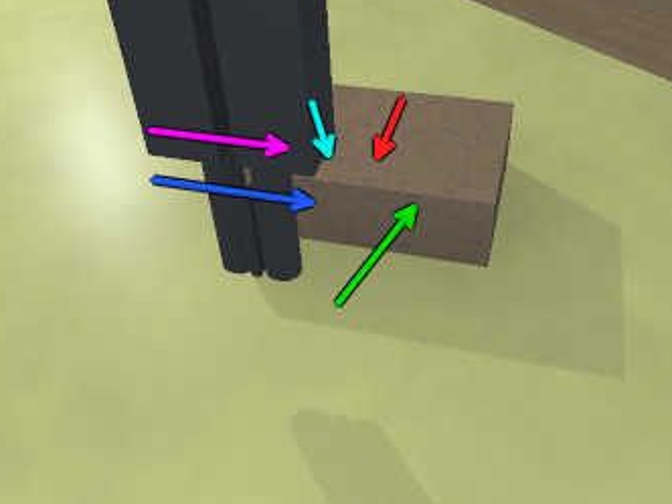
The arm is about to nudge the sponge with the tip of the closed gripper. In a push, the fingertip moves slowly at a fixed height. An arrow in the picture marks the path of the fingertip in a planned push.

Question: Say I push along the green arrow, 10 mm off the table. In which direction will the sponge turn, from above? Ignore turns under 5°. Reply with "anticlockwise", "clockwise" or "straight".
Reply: anticlockwise

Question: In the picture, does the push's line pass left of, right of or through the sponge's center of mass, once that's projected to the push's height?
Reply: Right of it

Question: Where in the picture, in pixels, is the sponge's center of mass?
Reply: (370, 163)

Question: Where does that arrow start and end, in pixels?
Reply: From (338, 302) to (413, 208)
